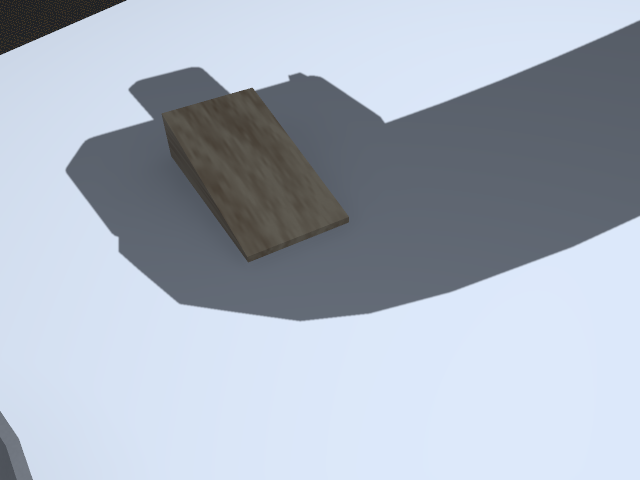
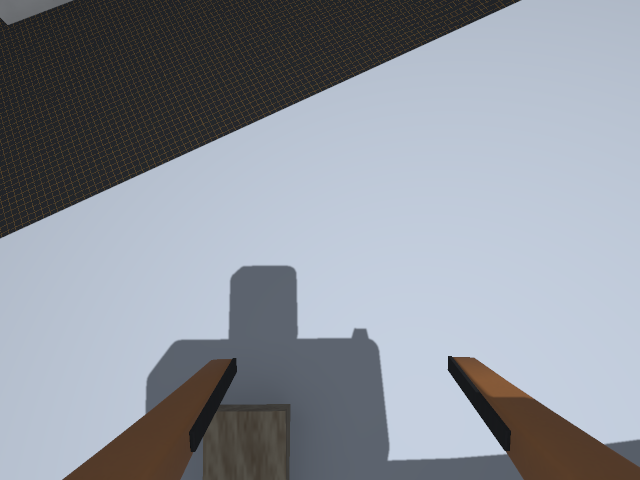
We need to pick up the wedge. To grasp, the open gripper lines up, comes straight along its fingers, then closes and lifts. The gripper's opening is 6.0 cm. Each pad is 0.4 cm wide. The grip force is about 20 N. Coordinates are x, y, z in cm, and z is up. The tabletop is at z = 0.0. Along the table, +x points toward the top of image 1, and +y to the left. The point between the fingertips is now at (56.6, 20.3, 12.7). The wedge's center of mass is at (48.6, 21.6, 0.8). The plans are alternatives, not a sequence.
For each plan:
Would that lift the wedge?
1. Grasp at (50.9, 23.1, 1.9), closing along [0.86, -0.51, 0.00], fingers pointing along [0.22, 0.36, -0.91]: No.
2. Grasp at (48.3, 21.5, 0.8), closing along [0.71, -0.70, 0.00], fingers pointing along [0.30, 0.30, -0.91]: Yes.
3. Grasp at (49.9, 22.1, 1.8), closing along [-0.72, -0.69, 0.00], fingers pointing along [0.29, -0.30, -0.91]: No.
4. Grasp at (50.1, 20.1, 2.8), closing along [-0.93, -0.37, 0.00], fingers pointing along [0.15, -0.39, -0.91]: No.
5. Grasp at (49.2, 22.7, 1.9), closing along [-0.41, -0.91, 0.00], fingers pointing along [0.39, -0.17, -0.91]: No.
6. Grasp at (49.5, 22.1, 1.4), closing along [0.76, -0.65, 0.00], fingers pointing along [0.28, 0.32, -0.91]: Yes.
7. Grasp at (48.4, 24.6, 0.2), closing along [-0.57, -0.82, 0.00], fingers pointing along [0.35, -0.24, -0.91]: No.
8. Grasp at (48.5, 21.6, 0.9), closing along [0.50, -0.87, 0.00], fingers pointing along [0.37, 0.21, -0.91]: Yes.
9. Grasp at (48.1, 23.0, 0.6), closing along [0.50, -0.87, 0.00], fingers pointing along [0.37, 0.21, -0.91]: No.
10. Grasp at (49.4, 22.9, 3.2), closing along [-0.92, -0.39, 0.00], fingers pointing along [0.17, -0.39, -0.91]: No.
